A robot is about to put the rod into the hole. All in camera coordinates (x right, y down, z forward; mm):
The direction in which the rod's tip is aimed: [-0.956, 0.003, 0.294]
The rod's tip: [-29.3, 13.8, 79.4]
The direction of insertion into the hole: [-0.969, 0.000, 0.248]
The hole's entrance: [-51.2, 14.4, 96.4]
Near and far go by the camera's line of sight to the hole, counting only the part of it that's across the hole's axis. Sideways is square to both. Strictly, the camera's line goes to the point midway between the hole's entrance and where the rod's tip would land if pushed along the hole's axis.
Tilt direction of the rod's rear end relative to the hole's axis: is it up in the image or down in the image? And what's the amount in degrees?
0 degrees
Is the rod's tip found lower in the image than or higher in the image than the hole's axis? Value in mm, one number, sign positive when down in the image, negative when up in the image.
+1
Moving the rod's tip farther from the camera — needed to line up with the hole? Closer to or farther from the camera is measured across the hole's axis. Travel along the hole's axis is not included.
Yes
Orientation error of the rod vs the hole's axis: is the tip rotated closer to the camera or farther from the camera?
Farther
